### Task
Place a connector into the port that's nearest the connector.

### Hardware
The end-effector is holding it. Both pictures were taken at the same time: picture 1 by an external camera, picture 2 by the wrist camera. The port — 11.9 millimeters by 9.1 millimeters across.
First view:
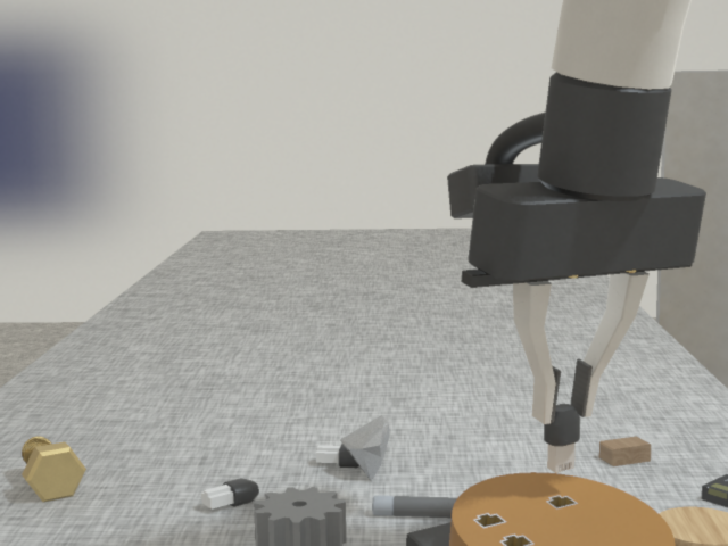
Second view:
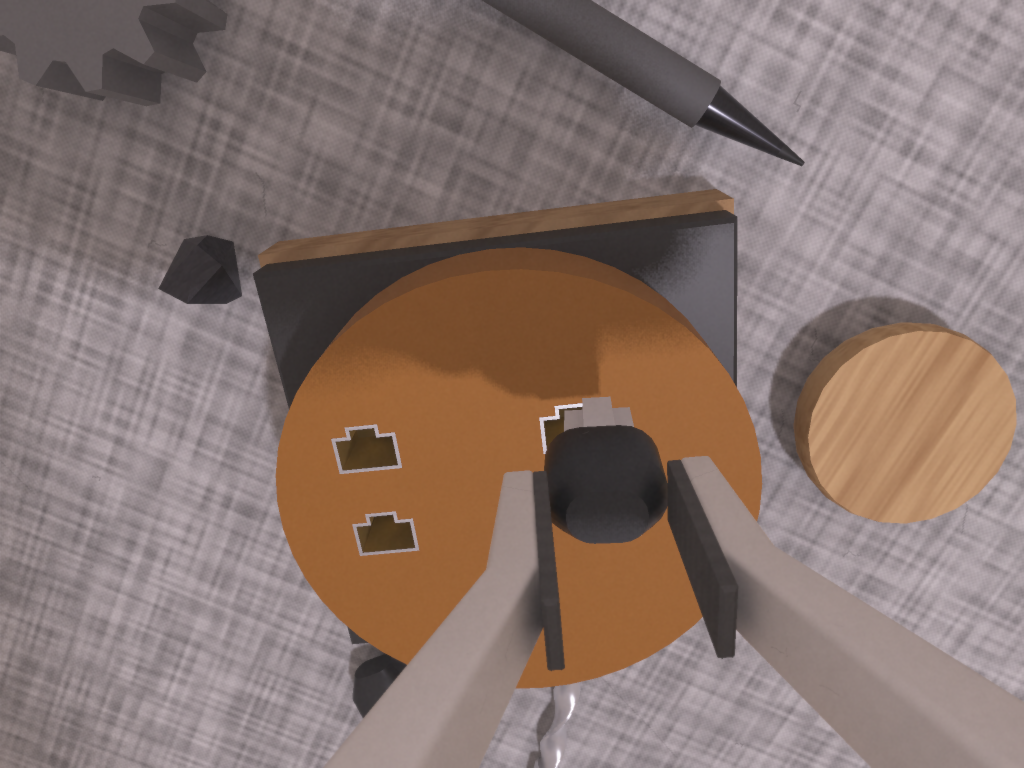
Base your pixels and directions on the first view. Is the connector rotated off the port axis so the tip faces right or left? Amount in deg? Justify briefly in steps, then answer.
Tip at (560, 468)
30 mm back along its center line: (562, 411)
If it were straight, that would be at (567, 412)
The difference has a component of 5.0 px left
At about 2.1 px/mm, that's 5.0 / 2.1 = 2.4 mm
Its back end leans asin(2.4 / 30) = 5° that way, so its tip points right
Answer: 5° right
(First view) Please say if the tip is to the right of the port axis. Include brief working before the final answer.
Tip at (560, 468), port at (561, 502)
Gap along the axis ≈ 13.9 mm
Pushed straight in, it lands at (557, 493)
Its miss has a component of 5.0 px left
Scale that way ≈ 2.07 px/mm
Offset = 5.0 / 2.07 = 2.4 mm
Answer: No
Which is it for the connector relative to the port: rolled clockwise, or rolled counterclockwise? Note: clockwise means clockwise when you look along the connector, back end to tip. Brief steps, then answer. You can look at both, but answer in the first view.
Across its tip, its midline runs from (551, 470) to (570, 465)
Matched to the port, that would run from (551, 471) to (570, 465)
So it's rolled about 2° clockwise
Answer: Clockwise
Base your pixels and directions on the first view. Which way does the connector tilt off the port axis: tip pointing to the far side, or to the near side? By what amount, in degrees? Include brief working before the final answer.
Tip at (560, 468)
30 mm back along its center line: (562, 411)
If it were straight, that would be at (567, 412)
The difference has a component of 0.2 px to the far side
At about 0.82 px/mm, that's 0.2 / 0.82 = 0.2 mm
Its back end leans asin(0.2 / 30) = 0° that way
Answer: 0°
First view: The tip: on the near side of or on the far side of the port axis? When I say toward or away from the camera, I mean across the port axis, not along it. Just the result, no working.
Far side
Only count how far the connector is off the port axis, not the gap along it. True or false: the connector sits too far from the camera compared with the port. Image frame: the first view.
True
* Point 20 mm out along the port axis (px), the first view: (566, 465)
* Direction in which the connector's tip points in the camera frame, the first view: [0.02, 0.96, 0.27]
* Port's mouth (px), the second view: (574, 432)
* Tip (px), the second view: (597, 425)
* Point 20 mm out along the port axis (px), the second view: (581, 483)
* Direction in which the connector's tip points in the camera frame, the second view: [0.08, -0.34, 0.94]
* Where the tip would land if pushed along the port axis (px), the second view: (590, 394)
